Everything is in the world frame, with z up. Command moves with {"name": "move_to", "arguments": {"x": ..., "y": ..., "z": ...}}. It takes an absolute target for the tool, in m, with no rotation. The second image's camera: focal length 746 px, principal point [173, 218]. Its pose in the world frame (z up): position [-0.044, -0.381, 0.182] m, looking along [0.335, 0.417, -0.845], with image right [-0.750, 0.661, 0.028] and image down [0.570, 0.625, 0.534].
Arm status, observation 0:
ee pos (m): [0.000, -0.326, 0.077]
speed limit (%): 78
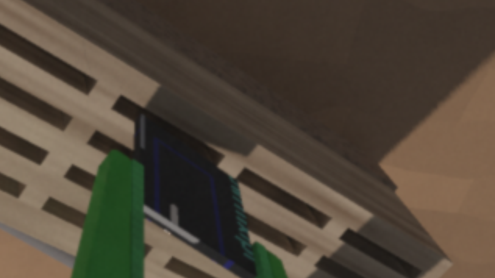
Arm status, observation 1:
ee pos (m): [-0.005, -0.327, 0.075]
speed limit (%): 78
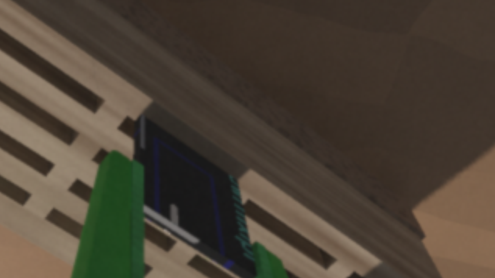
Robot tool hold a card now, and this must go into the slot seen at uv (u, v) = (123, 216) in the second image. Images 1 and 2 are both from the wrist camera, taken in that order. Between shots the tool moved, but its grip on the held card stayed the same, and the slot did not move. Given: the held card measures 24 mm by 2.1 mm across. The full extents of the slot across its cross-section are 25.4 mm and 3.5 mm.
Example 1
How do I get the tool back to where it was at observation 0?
{"name": "move_to", "arguments": {"x": 0.000, "y": -0.326, "z": 0.077}}

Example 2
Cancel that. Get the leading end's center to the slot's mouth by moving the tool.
{"name": "move_to", "arguments": {"x": 0.014, "y": -0.324, "z": 0.075}}
